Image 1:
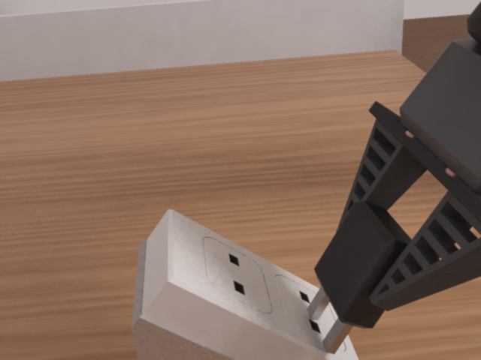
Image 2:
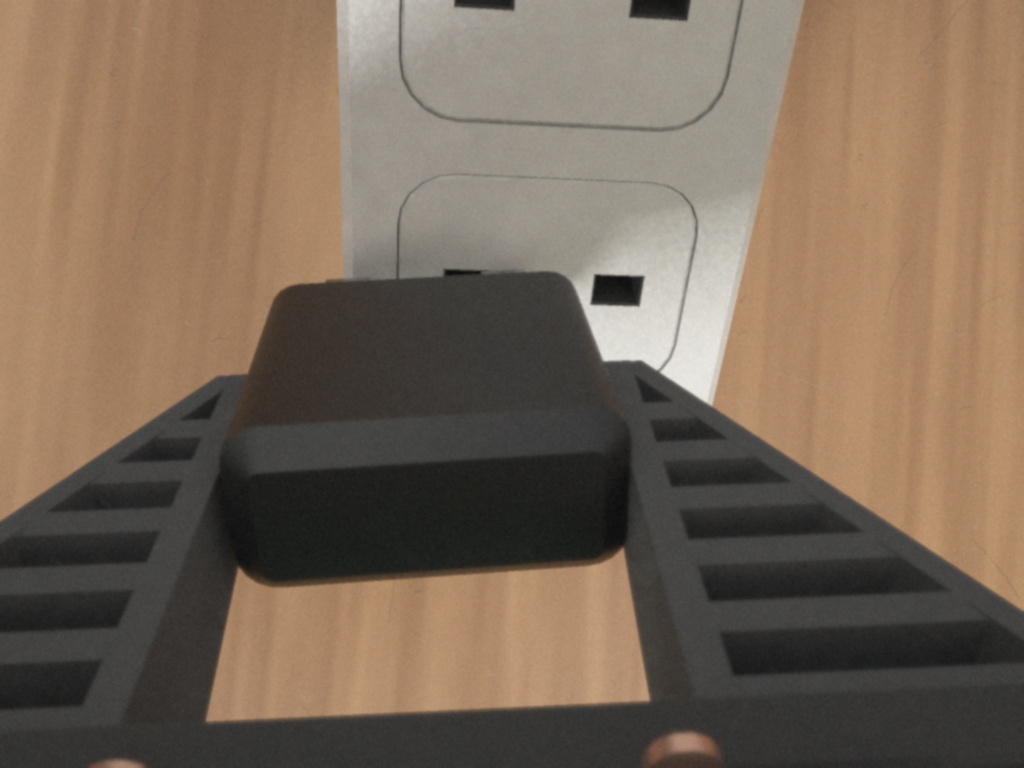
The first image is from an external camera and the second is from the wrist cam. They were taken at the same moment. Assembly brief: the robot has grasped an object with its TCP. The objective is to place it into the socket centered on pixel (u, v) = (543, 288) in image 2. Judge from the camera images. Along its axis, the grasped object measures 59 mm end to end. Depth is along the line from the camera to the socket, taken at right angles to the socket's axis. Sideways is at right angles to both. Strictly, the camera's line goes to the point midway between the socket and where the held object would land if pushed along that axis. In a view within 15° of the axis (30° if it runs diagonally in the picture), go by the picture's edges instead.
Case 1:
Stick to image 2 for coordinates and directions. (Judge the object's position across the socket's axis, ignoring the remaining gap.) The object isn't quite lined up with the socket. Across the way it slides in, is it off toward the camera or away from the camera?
toward

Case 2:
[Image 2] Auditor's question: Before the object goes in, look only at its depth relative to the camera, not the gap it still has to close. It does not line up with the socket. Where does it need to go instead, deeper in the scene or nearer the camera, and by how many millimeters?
Deeper in the scene, 3 mm

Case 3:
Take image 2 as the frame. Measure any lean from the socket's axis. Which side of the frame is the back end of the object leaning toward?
Right

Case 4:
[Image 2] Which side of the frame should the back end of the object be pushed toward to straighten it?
Left

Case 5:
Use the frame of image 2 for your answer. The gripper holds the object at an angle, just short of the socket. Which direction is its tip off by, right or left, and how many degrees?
Left, 1.7 degrees

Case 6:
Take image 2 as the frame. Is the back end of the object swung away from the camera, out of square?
No

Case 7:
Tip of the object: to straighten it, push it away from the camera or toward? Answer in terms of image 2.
Toward

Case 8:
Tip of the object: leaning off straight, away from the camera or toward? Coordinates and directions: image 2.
Away

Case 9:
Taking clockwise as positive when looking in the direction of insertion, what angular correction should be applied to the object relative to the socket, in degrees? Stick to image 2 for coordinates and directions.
5.0°

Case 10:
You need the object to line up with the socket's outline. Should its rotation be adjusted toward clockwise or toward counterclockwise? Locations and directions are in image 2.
It should be adjusted toward clockwise.

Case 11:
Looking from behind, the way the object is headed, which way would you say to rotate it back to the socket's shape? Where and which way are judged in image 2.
Clockwise.

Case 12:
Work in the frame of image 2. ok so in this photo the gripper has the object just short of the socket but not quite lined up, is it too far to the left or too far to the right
too far to the left
